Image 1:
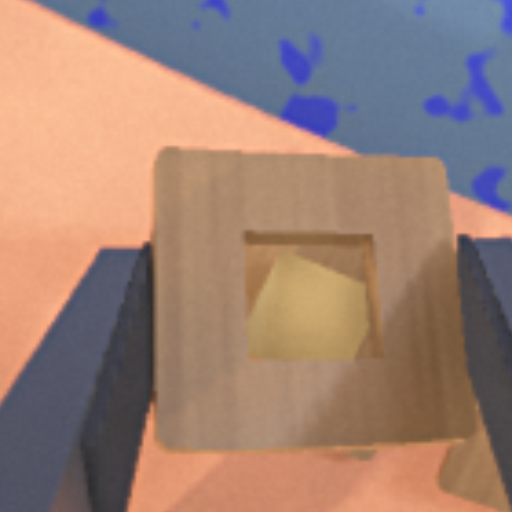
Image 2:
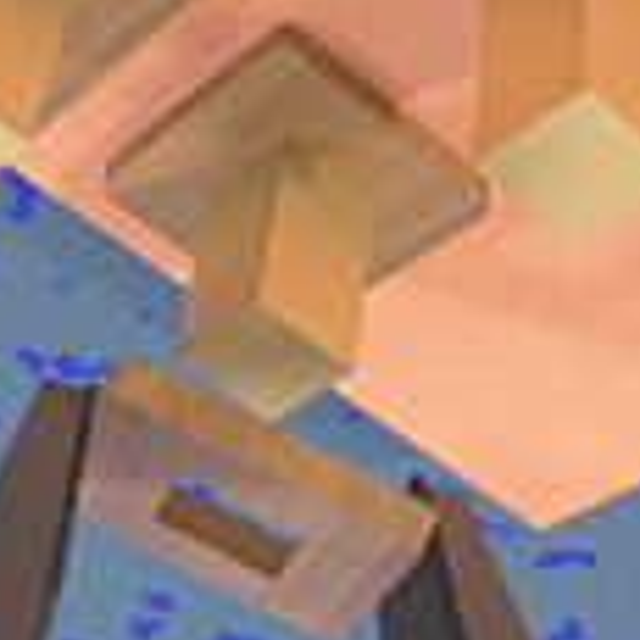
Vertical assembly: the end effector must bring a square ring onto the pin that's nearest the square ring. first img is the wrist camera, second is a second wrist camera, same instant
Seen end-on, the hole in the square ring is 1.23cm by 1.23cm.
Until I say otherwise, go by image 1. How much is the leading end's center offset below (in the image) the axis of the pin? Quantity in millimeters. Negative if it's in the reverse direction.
-1.4
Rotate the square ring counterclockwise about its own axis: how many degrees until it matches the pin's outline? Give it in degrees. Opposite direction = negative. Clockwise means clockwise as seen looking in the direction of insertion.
-25.9
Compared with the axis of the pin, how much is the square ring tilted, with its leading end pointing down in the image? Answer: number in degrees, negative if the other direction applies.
13.7
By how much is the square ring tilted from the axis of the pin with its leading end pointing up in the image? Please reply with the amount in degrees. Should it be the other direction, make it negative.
-13.7
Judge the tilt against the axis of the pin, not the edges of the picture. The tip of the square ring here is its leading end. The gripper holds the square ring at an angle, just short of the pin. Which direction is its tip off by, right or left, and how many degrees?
Left, 12.8 degrees
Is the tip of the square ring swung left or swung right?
It's swung left.
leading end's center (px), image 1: (303, 306)
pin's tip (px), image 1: (309, 320)
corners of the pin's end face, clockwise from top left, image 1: (281, 248), (384, 292), (339, 391), (235, 346)
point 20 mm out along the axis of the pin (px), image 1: (310, 320)
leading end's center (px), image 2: (246, 489)
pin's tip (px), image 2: (264, 365)
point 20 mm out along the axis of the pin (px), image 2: (232, 549)
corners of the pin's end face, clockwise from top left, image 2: (173, 359), (258, 304), (356, 371), (269, 422)
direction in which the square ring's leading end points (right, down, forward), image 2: [0.41, -0.78, 0.47]
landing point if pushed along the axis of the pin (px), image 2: (265, 376)
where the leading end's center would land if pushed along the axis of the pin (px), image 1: (304, 307)
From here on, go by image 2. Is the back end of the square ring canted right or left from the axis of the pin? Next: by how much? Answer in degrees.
left, 15.5°
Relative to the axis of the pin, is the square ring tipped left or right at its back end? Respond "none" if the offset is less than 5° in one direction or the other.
left
